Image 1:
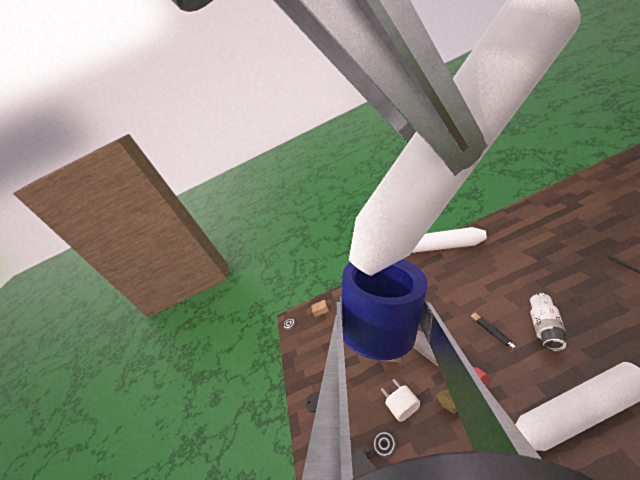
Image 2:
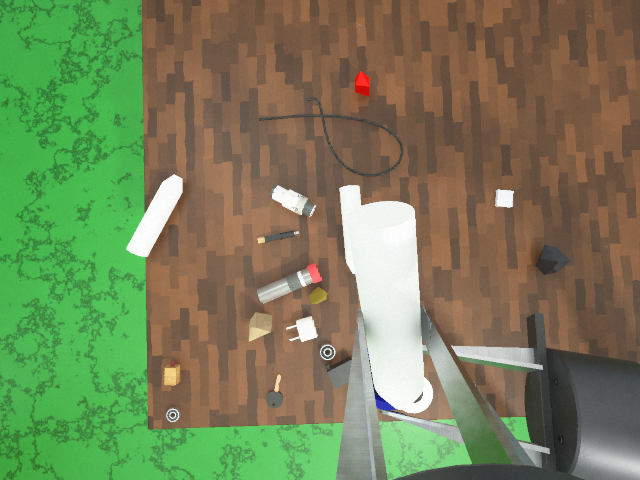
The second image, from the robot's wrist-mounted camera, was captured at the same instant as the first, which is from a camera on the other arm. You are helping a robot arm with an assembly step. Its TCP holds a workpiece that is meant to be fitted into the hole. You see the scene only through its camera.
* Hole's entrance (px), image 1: (384, 276)
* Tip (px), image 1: (360, 267)
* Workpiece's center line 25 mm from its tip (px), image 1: (389, 226)
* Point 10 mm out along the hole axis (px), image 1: (386, 261)
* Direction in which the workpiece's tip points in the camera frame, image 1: [-0.56, 0.81, 0.16]
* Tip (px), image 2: (400, 400)
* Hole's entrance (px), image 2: (385, 374)
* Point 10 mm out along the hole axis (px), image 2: (388, 373)
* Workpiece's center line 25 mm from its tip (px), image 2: (397, 374)
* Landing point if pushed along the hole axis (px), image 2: (397, 399)
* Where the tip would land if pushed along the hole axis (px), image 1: (358, 286)
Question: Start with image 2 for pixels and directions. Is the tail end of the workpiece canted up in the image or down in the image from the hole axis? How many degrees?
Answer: 36 deg up
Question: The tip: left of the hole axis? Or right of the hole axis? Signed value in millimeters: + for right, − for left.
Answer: 7
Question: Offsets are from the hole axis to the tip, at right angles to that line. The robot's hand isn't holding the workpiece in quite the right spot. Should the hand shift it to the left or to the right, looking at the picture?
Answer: It should shift it to the left.
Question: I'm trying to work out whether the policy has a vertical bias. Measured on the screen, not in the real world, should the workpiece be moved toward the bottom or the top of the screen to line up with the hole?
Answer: Top
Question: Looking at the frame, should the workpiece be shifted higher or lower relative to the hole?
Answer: Higher
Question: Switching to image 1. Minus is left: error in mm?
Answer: -13 mm
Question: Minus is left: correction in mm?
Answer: 13 mm
